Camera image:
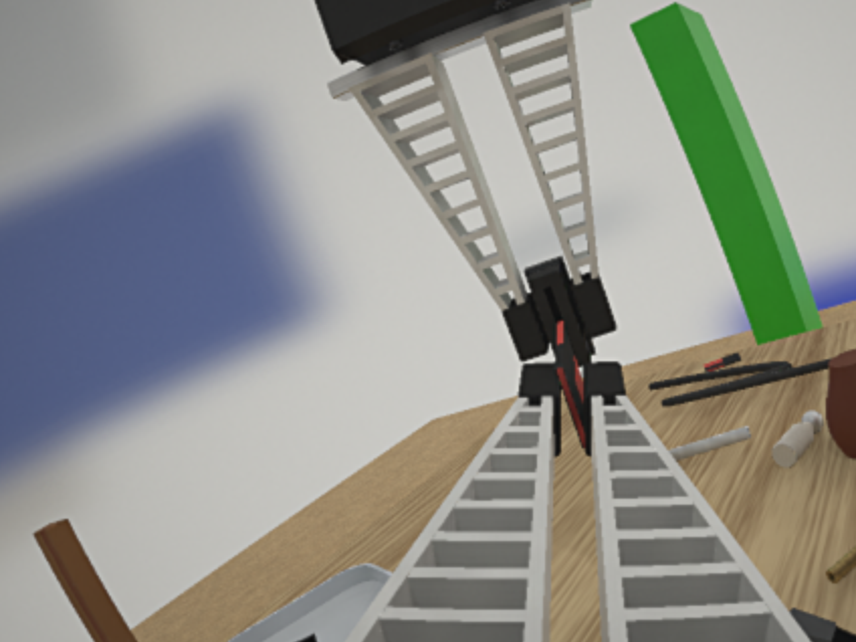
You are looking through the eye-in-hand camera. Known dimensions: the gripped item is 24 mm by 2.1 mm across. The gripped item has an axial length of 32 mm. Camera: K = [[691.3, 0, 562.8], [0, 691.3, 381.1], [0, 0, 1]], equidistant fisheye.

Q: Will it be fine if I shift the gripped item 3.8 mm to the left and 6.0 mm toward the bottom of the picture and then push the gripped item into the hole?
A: Not yet. That move goes the wrong way. Tilt the gripped item's back end 8° toward the top of the picture, pivoting on its leading end. Twist it 2° anticlockwise, as seen from its back end. Shift the gripped item 3.8 mm to the left and 6.0 mm toward the top of the picture. Then slide it straight in.
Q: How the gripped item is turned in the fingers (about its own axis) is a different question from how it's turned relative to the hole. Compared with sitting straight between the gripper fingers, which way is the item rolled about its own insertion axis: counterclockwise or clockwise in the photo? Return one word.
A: counterclockwise
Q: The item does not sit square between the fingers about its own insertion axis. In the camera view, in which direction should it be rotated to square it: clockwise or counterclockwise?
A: Clockwise
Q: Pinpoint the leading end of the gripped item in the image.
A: [571, 358]
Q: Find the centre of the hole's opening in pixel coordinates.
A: [559, 322]
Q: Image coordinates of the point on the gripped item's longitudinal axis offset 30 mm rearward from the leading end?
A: [572, 405]
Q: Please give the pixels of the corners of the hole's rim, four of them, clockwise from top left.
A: [543, 288], [550, 286], [576, 356], [568, 358]
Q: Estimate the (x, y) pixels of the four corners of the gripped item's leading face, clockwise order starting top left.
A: [556, 322], [563, 320], [586, 392], [580, 394]
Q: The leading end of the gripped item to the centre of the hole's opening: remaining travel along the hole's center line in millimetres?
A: Unclear from nearly end-on: about 10 to 33 mm. A side view would settle it.
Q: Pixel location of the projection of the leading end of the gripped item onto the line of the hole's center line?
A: [558, 338]
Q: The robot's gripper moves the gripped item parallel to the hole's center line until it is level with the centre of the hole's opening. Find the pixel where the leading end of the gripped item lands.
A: [571, 341]
